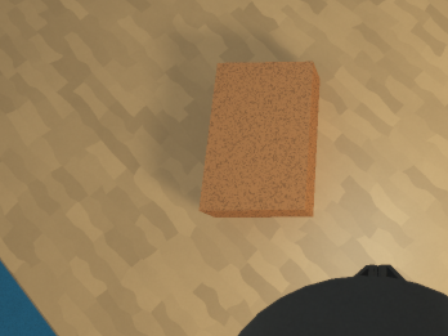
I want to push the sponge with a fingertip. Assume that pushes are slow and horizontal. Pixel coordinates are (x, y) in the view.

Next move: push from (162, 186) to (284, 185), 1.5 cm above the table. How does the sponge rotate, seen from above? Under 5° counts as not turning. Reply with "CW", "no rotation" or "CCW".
CCW
